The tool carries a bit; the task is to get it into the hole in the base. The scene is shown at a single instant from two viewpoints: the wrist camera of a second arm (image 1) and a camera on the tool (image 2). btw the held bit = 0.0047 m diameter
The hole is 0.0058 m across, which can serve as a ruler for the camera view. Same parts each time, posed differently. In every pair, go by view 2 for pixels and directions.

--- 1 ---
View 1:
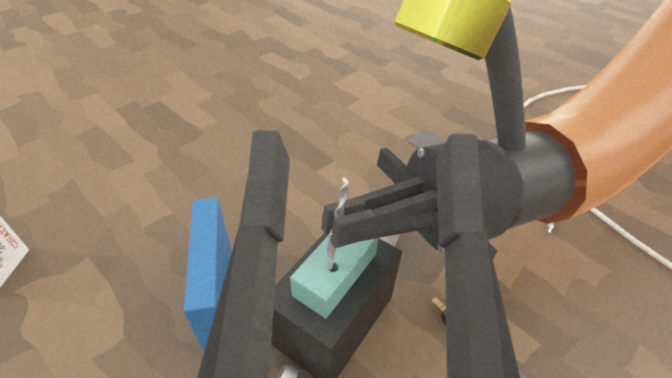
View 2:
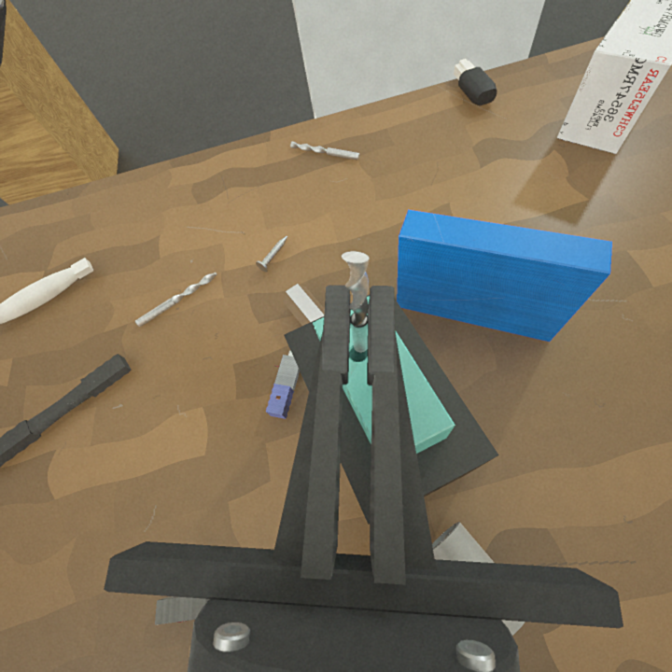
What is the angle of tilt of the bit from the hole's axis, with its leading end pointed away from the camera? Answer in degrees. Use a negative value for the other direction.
10.2
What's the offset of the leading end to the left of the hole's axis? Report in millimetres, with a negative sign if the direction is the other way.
-1.2
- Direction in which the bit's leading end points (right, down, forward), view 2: [0.08, 0.29, 0.95]

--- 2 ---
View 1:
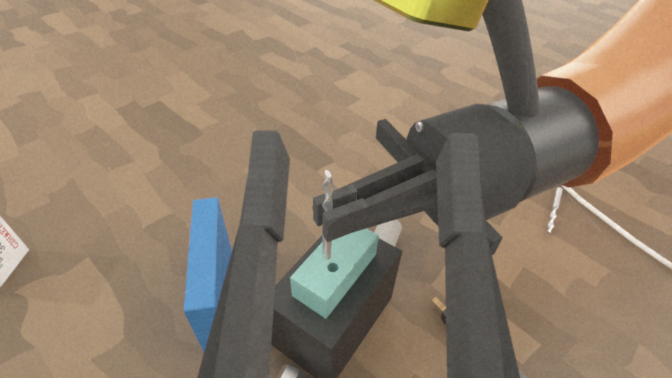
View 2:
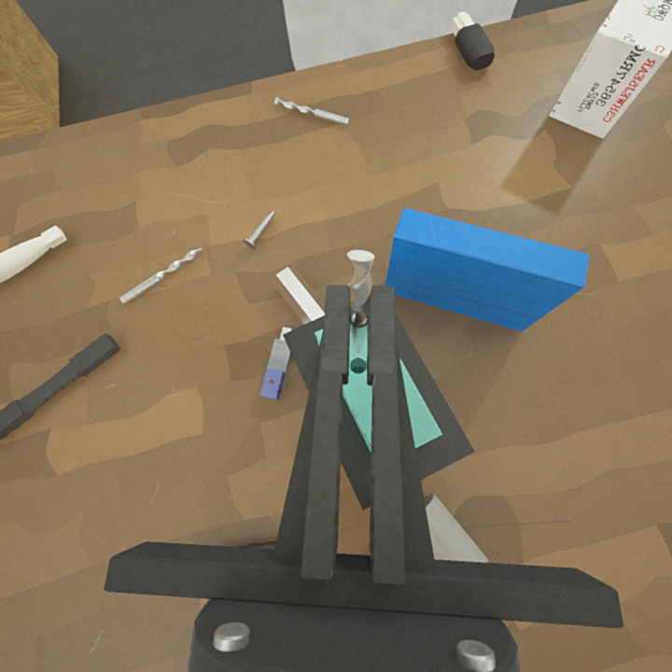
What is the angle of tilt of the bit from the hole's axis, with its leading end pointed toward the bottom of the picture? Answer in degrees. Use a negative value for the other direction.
0.0
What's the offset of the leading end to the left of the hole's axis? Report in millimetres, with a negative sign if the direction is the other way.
-0.1
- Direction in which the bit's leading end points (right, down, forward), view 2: [0.05, 0.30, 0.95]

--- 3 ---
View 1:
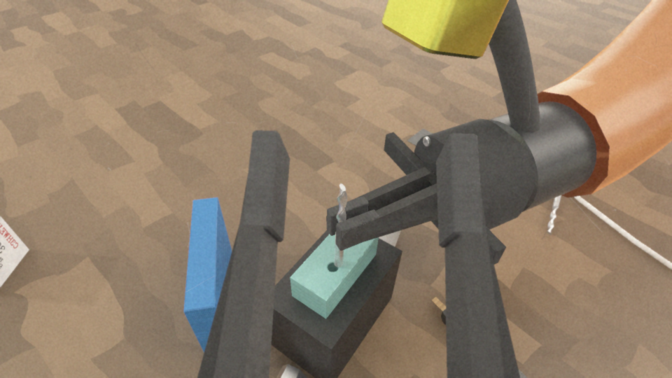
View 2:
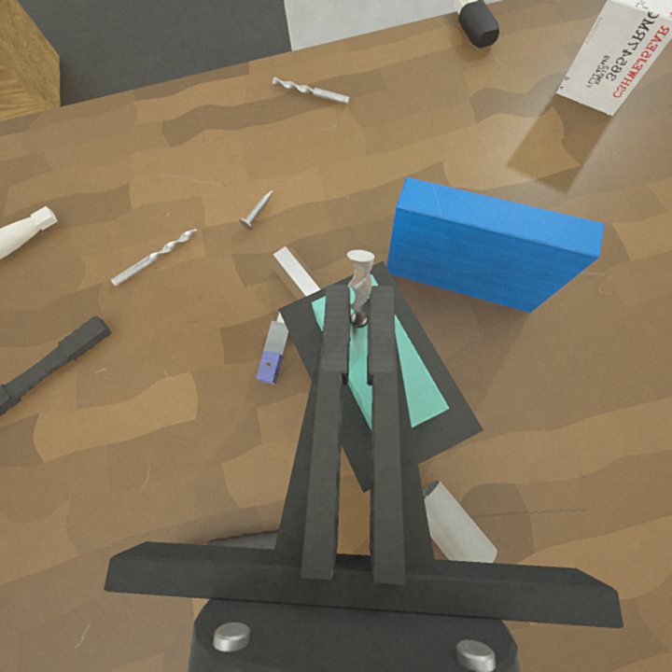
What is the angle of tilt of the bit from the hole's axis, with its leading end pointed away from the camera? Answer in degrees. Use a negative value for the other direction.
0.3
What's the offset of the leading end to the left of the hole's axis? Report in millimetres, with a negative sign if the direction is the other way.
-0.1
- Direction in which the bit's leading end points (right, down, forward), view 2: [0.05, 0.30, 0.95]

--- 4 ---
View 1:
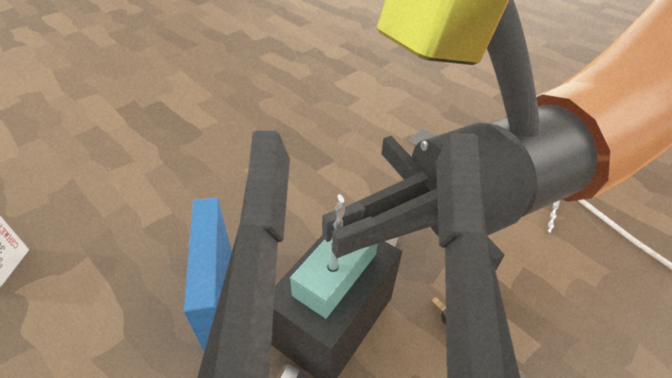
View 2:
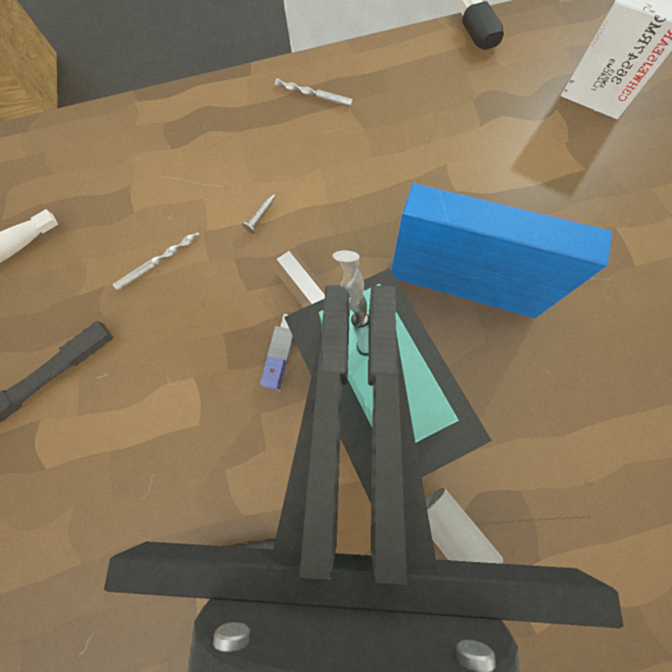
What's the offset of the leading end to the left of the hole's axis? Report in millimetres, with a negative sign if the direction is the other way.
0.0
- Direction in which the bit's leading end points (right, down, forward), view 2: [0.14, 0.30, 0.94]

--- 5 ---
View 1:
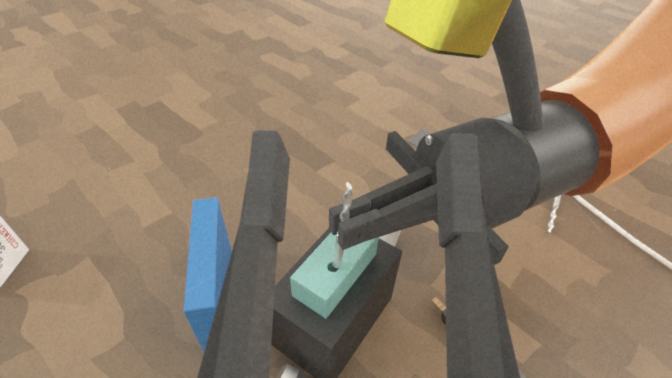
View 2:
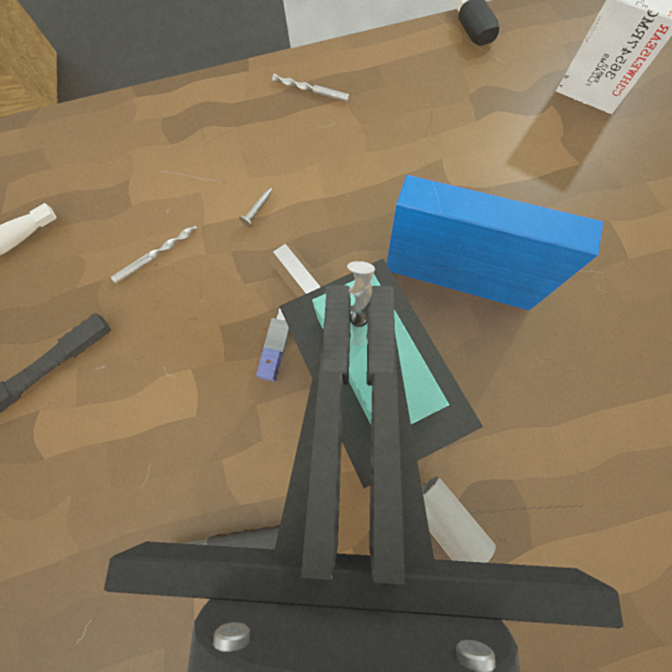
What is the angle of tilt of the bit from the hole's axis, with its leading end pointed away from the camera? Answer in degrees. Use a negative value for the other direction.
4.4
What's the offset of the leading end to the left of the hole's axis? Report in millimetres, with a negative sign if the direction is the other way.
0.1
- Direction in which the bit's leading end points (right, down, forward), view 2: [0.05, 0.23, 0.97]

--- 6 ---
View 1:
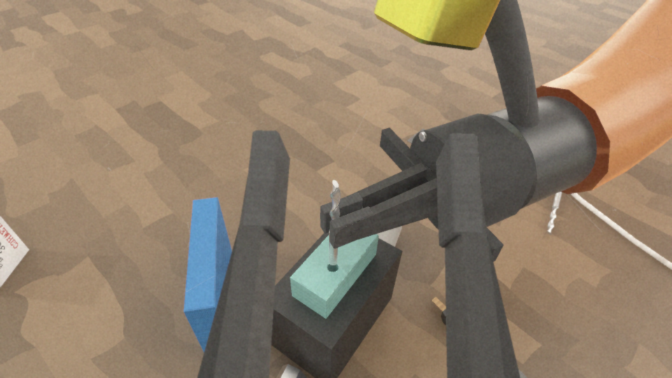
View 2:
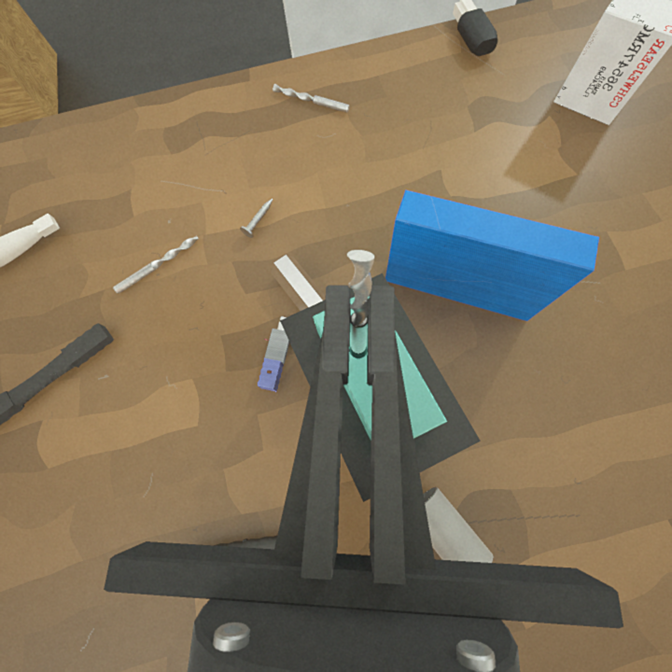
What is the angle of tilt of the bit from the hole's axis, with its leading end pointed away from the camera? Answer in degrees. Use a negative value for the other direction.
0.0
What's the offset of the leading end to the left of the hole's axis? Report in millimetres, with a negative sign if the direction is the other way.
0.0
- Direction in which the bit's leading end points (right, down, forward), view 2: [0.05, 0.30, 0.95]
